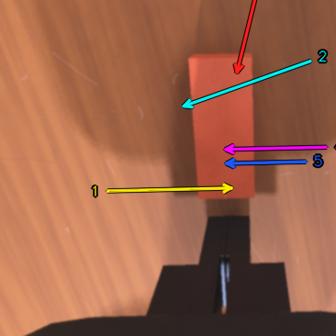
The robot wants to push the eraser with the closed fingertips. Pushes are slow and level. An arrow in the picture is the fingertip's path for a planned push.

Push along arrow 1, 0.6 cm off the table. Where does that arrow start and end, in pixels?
From (107, 190) to (231, 188)

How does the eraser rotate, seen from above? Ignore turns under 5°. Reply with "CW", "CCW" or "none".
CCW
